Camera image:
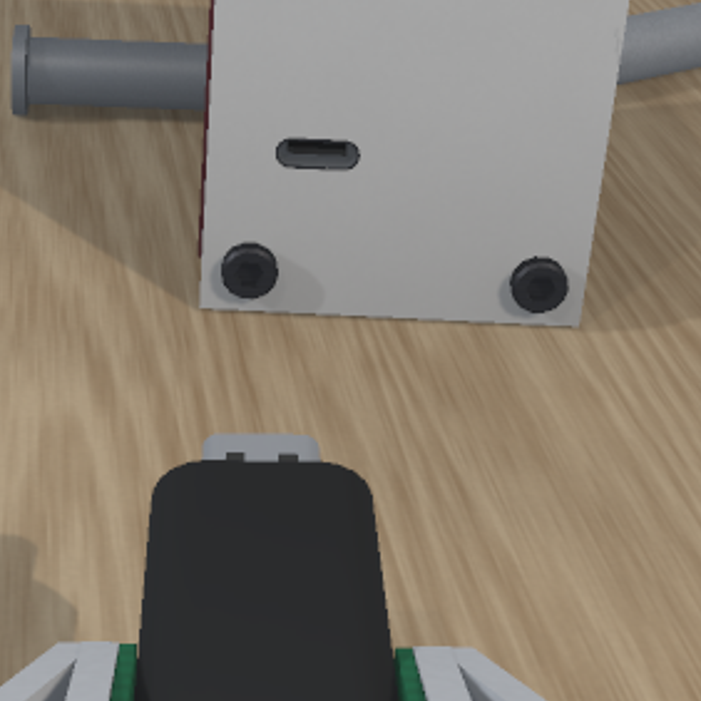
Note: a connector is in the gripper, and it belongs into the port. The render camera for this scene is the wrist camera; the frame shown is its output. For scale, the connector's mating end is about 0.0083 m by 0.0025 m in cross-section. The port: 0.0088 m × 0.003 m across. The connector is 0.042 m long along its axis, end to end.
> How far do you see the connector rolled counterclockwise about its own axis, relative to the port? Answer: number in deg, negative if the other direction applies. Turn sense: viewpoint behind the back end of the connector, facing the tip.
2.3
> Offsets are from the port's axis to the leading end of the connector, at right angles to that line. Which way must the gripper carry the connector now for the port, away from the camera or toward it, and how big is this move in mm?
Away from the camera, 7 mm.
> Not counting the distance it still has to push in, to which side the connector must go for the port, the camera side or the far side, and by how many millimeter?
To the far side, 7 mm.
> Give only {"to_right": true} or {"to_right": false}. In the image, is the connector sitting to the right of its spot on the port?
{"to_right": false}
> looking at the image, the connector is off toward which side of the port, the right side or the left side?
the left side
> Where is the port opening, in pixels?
(317, 154)
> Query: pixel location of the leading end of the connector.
(260, 447)
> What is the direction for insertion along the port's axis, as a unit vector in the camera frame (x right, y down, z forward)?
[0.01, -0.41, 0.91]
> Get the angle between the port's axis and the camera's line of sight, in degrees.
22.0
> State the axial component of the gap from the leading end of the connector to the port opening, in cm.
7.1
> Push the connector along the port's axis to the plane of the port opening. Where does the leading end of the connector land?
(253, 102)
